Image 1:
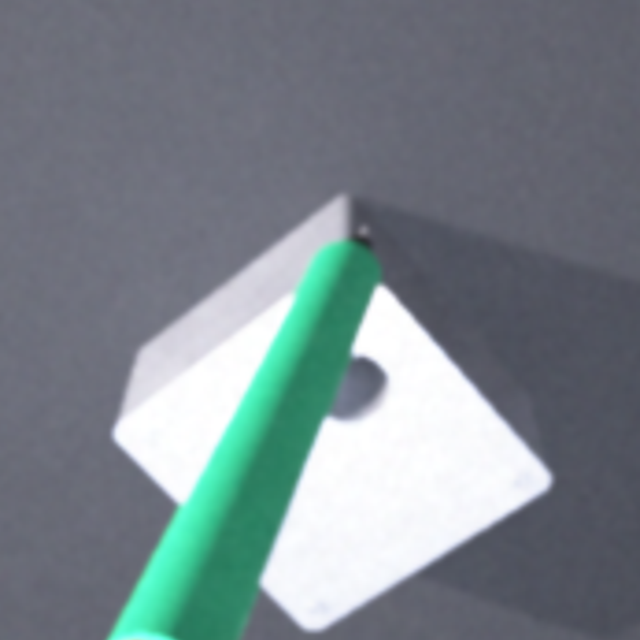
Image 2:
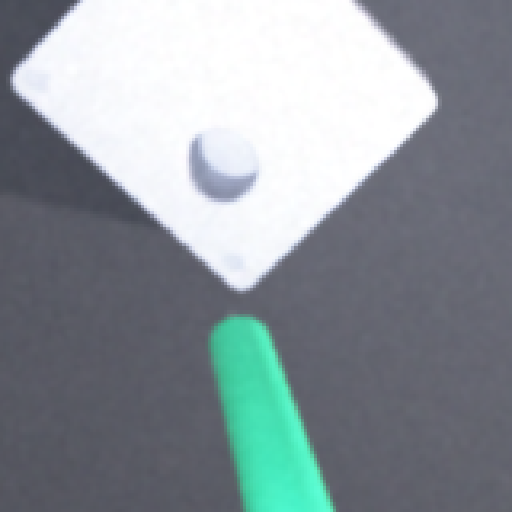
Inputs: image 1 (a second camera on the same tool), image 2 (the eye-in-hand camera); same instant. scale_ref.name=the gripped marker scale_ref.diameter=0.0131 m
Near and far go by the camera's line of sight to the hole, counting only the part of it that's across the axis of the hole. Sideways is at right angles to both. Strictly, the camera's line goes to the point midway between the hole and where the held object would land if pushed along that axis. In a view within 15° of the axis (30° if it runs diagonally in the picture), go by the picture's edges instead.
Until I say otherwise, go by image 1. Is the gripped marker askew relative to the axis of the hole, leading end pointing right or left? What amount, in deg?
11° right
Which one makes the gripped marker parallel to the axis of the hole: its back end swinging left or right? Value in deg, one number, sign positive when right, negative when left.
11
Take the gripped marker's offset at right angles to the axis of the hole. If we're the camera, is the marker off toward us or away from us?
toward us
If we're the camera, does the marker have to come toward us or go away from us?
away from us
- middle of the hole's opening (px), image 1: (351, 389)
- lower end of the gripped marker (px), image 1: (365, 232)
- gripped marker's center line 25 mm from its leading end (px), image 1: (341, 283)
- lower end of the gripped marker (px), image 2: (231, 317)
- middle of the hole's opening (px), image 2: (220, 166)
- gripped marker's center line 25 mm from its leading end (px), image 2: (241, 350)
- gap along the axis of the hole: 1.8 mm
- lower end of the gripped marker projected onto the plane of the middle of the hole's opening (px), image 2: (232, 314)
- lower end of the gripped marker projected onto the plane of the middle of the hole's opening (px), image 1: (364, 228)
